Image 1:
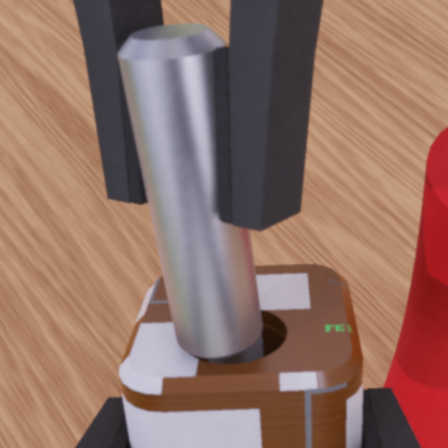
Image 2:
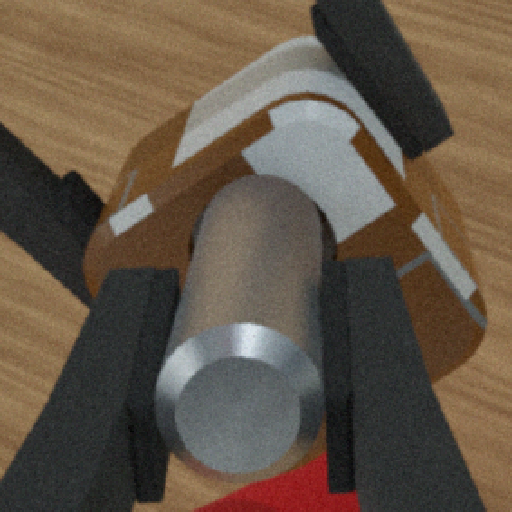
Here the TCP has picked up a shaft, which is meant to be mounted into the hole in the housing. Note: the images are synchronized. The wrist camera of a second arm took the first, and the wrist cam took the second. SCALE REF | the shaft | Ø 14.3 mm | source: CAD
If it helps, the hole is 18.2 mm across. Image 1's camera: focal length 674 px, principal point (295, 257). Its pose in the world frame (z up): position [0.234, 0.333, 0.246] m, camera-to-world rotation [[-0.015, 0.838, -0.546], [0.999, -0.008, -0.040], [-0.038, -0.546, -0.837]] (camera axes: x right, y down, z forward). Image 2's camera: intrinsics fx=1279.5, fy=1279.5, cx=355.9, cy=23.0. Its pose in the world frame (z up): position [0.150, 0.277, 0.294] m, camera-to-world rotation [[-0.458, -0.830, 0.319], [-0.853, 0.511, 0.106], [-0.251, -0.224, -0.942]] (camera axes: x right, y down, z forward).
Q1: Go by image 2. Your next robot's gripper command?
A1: Swing the shaft's tail end 5° farther from the camera, pivoting on its leading end. Shift the shaft 3.5 mm farther from the camera. Then push it straight in.

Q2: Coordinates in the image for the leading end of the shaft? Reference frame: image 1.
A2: (221, 340)

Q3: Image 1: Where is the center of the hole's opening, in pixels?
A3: (234, 333)

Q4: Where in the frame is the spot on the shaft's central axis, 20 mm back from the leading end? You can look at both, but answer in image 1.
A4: (203, 234)

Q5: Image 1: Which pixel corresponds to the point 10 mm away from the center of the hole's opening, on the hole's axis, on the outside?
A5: (230, 281)

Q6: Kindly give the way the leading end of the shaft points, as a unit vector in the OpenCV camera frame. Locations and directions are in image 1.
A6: [0.08, 0.87, 0.49]

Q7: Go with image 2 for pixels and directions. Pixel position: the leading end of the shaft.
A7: (262, 227)

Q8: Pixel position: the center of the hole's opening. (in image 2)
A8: (263, 251)

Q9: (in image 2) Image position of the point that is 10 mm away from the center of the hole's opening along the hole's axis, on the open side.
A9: (258, 287)

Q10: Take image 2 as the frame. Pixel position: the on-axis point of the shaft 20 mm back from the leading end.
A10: (254, 286)

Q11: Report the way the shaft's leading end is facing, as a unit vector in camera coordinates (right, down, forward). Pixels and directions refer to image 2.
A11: [-0.03, -0.16, 0.99]

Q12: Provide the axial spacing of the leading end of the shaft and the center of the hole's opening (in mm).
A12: 0.6

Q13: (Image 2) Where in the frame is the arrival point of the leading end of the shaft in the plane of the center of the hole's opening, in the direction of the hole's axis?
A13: (262, 225)

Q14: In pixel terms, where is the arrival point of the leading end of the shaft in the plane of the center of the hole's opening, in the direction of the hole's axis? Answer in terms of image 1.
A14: (221, 343)

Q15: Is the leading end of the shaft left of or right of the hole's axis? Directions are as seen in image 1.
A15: left

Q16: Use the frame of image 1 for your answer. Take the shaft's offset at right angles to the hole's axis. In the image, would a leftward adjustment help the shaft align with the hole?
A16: No
